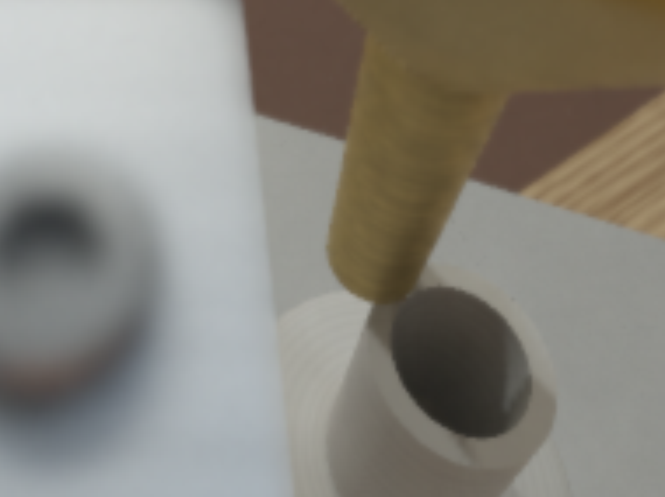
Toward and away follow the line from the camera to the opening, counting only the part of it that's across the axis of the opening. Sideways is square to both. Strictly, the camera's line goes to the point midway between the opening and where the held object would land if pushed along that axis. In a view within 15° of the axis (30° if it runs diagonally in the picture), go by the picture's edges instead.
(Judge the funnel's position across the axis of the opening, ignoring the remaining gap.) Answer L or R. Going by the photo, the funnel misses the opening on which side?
L

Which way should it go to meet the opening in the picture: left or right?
Right

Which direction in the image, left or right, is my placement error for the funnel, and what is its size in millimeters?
Left, 10.7 mm

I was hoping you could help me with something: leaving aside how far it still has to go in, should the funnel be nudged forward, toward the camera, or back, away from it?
forward
